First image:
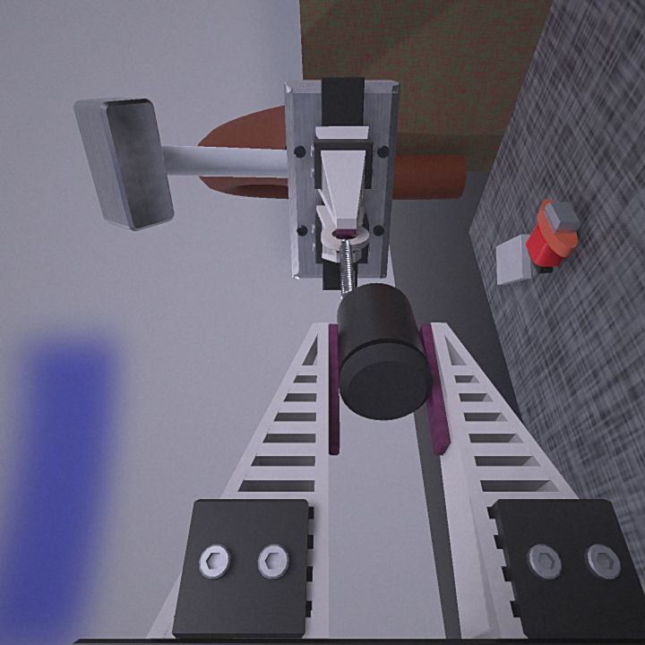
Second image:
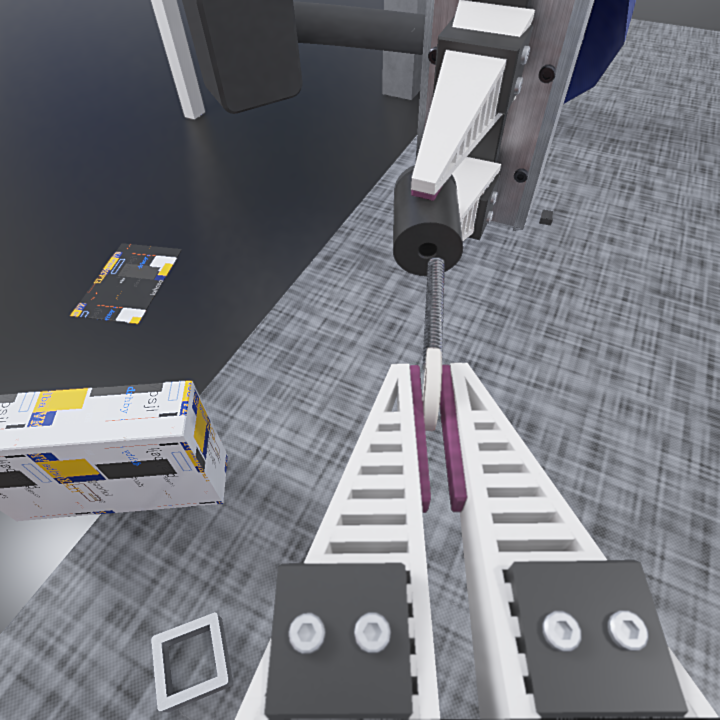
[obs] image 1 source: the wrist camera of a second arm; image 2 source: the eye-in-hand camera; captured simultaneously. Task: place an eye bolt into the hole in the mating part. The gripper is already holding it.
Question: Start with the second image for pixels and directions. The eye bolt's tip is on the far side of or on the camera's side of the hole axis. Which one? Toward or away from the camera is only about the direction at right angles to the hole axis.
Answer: Camera's side
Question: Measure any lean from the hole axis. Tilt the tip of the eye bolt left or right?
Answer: Left
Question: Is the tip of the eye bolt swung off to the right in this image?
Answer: Yes.
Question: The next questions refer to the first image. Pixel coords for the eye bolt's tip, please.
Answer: (348, 297)
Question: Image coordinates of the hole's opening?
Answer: (374, 315)
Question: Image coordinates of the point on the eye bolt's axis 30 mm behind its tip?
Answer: (345, 244)
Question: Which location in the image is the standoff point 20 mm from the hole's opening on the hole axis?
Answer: (367, 277)
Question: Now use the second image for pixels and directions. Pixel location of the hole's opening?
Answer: (427, 250)
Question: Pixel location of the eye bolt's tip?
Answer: (436, 263)
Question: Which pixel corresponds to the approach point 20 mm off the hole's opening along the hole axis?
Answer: (430, 308)
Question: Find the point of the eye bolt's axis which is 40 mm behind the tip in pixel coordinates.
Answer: (430, 411)
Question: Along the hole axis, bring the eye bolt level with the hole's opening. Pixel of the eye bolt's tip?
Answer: (434, 233)
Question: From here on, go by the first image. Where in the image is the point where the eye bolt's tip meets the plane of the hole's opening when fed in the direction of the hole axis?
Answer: (350, 320)
